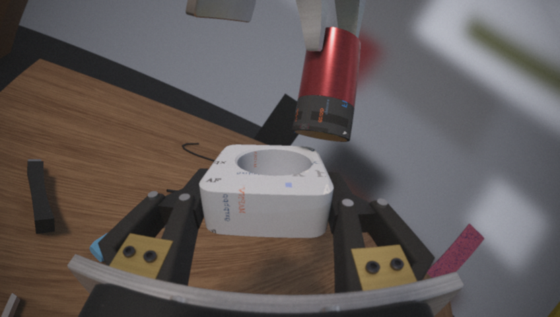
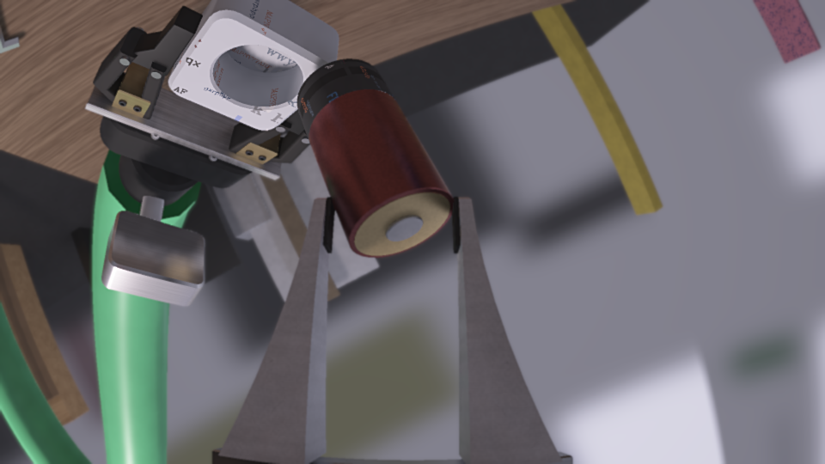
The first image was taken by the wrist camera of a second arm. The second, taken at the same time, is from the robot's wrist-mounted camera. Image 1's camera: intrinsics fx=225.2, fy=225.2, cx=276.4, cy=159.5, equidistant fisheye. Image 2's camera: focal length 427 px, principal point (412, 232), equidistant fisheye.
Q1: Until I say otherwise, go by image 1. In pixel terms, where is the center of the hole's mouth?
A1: (274, 159)

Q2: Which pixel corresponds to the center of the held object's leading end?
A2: (320, 136)

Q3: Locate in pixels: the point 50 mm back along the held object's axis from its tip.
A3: (332, 56)

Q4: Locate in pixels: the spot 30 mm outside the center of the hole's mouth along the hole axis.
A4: (275, 95)

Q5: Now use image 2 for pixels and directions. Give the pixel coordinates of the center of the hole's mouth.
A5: (257, 80)

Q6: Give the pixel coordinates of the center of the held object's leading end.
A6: (340, 94)

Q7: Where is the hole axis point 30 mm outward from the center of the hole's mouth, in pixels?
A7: (243, 145)

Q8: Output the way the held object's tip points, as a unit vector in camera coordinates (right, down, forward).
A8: [-0.39, -0.80, 0.45]

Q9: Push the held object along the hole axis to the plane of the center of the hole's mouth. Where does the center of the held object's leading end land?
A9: (341, 81)

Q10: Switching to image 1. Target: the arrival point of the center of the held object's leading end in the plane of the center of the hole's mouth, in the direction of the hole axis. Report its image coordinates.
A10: (319, 147)

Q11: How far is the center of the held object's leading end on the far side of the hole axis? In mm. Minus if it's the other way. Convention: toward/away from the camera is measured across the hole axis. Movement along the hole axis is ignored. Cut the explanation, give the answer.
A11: 22.5

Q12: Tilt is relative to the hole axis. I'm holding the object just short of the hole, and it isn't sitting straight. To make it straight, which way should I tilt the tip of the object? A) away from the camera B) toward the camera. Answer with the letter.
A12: A

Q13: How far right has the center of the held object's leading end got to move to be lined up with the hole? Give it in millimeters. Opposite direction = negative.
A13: -23.2

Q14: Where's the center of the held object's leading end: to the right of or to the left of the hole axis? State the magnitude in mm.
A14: Right, 23.2 mm

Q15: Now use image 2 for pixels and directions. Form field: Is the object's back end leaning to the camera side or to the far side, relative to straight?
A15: The back end leans 14° to the camera side.

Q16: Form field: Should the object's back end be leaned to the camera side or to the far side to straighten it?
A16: The back end should be leaned 14° to the far side.

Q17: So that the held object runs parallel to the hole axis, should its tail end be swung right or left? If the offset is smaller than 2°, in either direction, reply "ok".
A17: Left

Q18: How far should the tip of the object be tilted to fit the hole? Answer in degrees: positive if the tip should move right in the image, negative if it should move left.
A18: +18°

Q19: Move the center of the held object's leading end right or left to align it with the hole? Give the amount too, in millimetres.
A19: Left, 31.9 mm

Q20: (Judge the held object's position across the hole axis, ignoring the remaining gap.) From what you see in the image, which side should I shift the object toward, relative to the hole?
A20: The left
